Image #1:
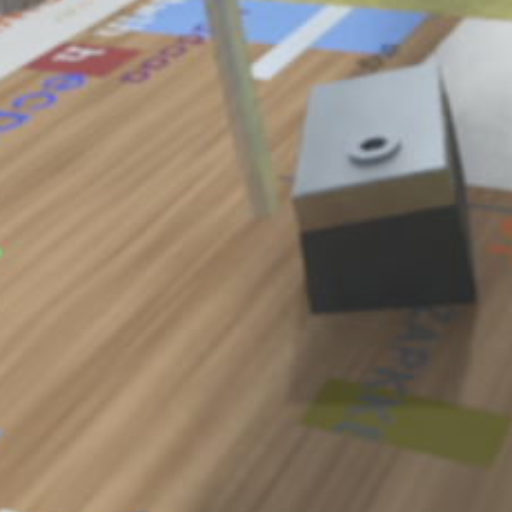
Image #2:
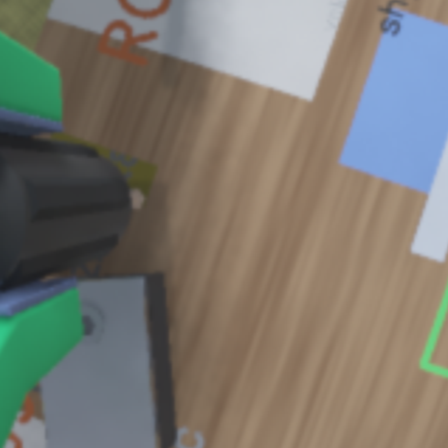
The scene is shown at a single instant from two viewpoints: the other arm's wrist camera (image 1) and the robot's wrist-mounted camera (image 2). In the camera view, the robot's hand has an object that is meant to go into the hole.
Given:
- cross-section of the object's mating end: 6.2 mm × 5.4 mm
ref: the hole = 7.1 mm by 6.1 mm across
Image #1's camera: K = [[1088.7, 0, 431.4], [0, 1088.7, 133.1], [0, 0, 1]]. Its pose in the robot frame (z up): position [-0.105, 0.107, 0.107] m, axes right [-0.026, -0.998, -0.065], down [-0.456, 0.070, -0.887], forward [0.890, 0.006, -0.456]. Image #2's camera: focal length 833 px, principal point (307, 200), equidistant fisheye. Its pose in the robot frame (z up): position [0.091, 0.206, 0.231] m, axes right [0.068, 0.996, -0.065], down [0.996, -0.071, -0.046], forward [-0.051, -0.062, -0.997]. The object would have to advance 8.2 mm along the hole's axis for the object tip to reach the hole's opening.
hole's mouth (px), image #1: (373, 144)
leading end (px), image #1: (264, 212)
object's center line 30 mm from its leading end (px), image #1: (234, 67)
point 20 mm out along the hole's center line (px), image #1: (353, 63)
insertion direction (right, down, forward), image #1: [0.20, 0.87, 0.45]
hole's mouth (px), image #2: (84, 325)
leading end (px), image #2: (134, 199)
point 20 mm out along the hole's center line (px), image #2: (69, 332)
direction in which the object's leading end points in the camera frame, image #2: [0.00, -0.02, 1.00]
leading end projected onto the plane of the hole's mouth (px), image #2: (138, 200)
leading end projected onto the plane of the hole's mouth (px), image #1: (275, 247)
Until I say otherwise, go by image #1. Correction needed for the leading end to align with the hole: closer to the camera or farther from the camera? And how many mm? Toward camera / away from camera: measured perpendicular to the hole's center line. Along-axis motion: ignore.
farther, 31.9 mm
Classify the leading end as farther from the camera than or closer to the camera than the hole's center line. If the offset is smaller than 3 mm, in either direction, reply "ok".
closer
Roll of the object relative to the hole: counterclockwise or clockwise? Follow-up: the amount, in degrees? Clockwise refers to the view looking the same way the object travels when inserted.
Unclear from this view: somewhere between 15.0° clockwise and 17.0° counterclockwise. A closer look or another angle would help.
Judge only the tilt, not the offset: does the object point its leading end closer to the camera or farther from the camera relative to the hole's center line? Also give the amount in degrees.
closer, 3.2°
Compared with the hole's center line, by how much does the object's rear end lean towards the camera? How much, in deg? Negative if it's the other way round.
-3.2
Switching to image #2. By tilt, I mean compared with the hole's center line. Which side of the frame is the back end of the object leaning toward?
Left
